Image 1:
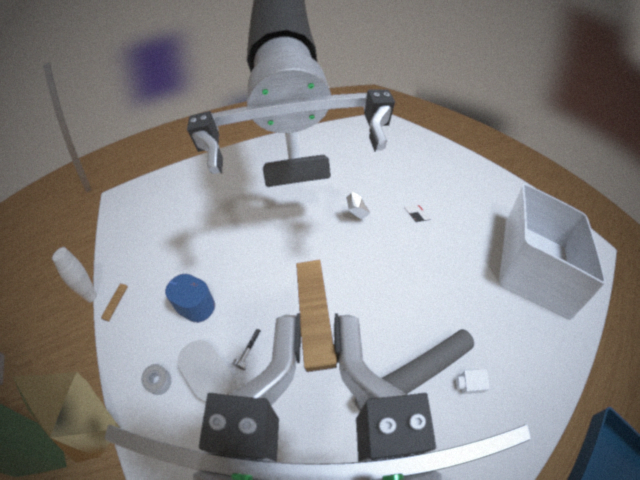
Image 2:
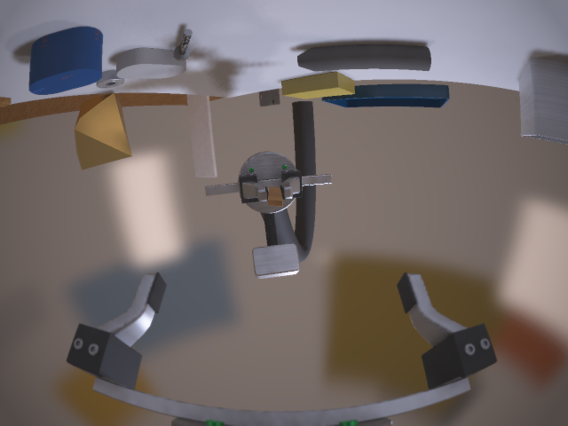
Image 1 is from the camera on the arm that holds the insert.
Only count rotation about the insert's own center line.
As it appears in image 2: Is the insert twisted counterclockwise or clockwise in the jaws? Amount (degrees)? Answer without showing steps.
clockwise, 7°
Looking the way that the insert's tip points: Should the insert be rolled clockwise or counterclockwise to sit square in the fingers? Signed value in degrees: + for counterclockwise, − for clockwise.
-7
